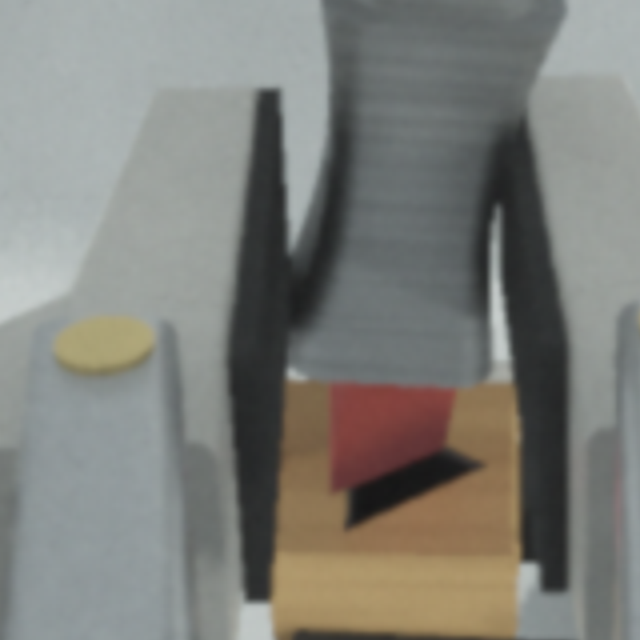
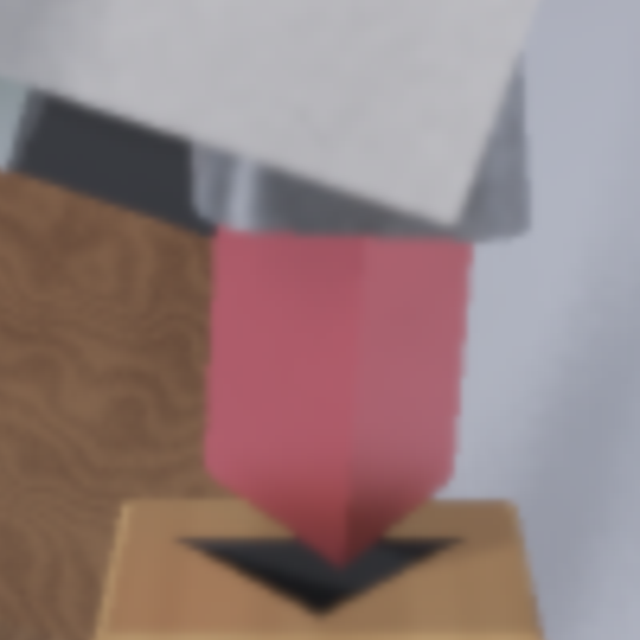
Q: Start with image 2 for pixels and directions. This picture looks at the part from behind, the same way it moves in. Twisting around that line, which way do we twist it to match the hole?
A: Clockwise.
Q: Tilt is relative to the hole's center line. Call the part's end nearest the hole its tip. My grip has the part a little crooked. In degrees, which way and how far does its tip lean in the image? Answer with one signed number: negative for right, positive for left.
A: 4°
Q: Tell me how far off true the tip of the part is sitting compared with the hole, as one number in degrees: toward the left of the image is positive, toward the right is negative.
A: 4°
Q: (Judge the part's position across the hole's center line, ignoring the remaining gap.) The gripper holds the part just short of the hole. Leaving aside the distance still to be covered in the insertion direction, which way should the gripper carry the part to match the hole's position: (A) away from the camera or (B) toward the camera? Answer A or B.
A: B
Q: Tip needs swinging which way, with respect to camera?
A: Toward the camera.
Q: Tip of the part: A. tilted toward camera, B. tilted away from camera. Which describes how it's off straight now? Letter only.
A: B
